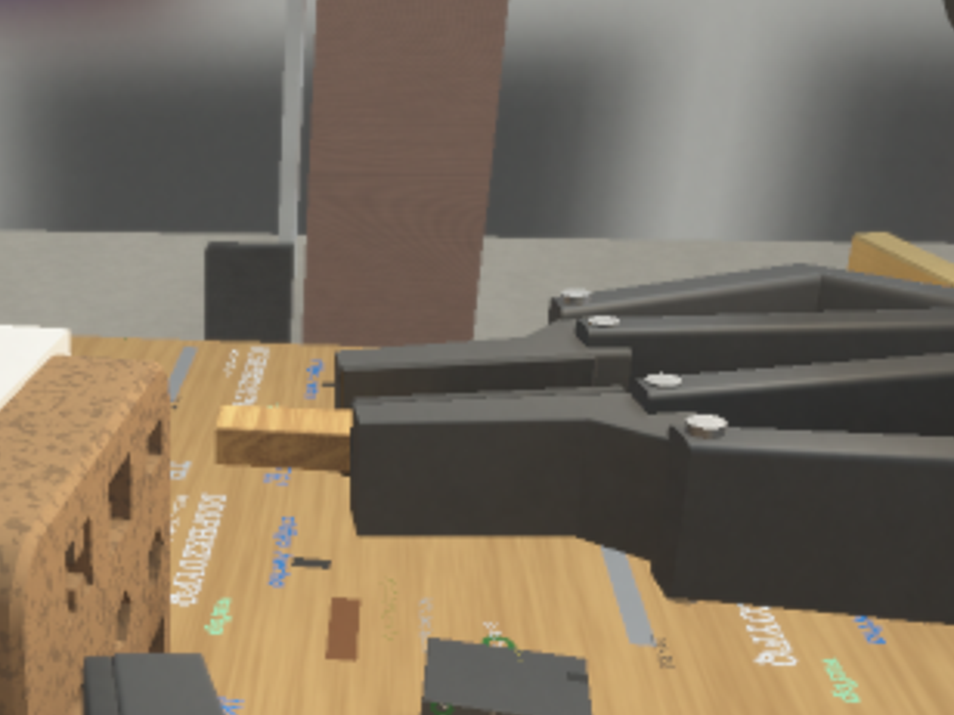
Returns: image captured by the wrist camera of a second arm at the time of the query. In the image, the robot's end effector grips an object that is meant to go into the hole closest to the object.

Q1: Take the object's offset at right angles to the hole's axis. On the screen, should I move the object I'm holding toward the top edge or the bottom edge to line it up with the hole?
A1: bottom
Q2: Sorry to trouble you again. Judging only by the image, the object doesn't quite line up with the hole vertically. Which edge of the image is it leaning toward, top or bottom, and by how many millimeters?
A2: Top, 3.2 mm
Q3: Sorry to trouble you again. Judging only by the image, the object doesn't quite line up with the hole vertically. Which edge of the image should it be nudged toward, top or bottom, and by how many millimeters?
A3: Bottom, 3.2 mm
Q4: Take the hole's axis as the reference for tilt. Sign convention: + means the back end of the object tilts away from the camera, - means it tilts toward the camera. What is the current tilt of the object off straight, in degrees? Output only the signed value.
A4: +4.5
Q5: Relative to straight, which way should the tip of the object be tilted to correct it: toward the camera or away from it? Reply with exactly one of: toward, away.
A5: away
